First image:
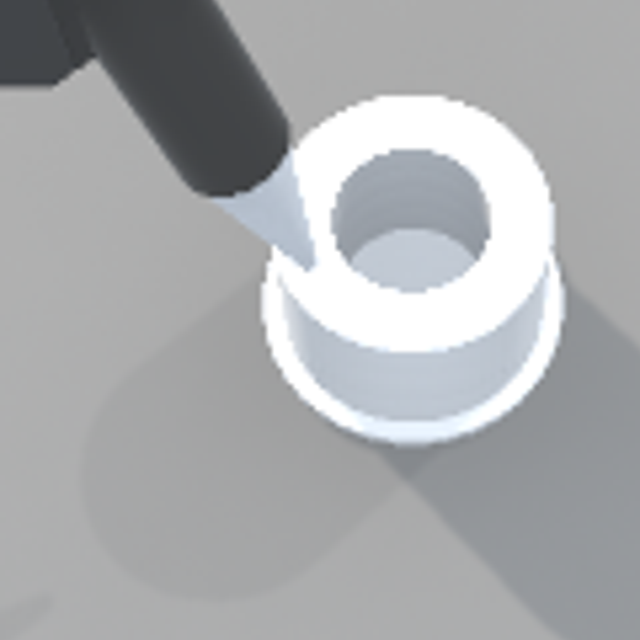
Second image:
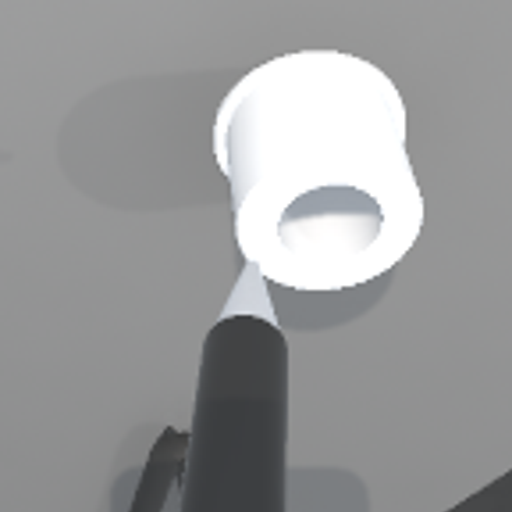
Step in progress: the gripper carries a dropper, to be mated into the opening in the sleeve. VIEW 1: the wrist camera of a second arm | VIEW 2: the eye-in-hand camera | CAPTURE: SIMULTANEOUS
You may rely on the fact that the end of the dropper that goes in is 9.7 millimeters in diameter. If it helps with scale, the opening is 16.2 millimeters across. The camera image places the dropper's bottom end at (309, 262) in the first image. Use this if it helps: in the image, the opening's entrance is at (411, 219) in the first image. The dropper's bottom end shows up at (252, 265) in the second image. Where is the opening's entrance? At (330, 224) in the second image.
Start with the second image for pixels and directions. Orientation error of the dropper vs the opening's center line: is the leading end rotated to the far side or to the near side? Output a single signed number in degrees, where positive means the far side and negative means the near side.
18
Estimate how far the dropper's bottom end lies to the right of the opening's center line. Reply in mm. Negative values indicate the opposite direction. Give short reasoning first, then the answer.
Leading end at (252, 265), opening at (330, 224)
Gap along the axis ≈ 6.6 mm
Pushed straight in, it lands at (248, 230)
Its miss has a component of 81.9 px left
Scale that way ≈ 6.67 px/mm
Offset = 81.9 / 6.67 = 12.3 mm
Answer: -12.3
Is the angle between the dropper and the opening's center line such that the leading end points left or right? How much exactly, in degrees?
6° right
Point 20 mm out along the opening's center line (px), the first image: (409, 123)
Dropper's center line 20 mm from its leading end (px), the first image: (232, 145)
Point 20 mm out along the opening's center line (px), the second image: (355, 337)
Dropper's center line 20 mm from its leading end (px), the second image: (245, 353)
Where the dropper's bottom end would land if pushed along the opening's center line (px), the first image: (313, 290)
